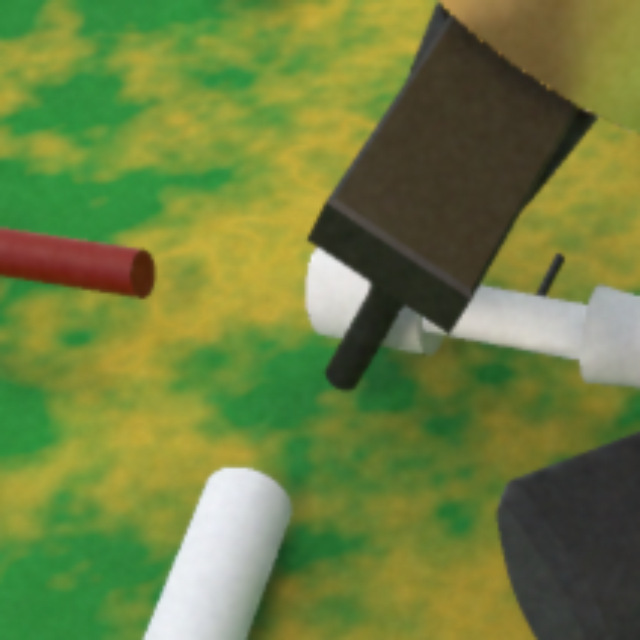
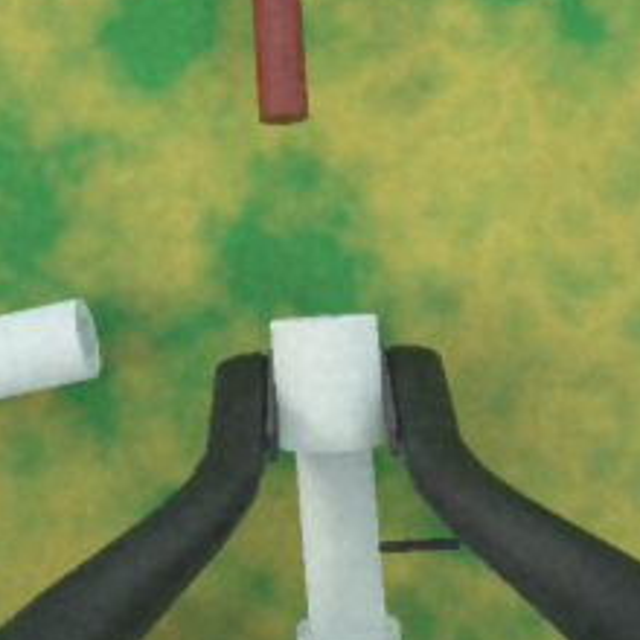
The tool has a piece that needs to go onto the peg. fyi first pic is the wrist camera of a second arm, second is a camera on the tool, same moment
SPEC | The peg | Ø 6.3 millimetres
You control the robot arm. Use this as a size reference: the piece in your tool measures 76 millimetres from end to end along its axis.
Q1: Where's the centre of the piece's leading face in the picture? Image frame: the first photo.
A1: (325, 284)
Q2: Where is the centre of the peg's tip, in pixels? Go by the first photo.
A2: (143, 274)
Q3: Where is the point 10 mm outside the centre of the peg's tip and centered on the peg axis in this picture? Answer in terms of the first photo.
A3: (211, 284)
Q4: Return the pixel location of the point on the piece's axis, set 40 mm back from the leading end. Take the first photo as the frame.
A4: (615, 338)
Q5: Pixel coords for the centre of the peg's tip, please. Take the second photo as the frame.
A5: (284, 119)
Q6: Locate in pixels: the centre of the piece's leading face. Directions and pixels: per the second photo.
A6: (323, 317)
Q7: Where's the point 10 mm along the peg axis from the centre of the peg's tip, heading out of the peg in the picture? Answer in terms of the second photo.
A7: (289, 198)
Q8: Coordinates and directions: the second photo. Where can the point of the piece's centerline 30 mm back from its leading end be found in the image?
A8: (343, 566)
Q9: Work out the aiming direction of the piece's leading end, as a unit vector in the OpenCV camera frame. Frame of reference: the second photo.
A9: [-0.08, -1.00, 0.05]
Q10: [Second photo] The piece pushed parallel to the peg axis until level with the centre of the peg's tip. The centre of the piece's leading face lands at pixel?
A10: (309, 117)
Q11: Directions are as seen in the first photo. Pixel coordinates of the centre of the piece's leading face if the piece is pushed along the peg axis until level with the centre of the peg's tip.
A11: (153, 258)
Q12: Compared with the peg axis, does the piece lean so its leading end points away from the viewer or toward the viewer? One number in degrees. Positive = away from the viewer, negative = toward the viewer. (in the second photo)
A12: -3
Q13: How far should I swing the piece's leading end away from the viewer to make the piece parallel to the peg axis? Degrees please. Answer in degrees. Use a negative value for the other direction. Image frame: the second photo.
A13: 3
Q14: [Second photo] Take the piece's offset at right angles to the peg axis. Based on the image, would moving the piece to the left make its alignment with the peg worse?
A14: No
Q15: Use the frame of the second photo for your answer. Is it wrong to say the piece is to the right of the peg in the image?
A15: No
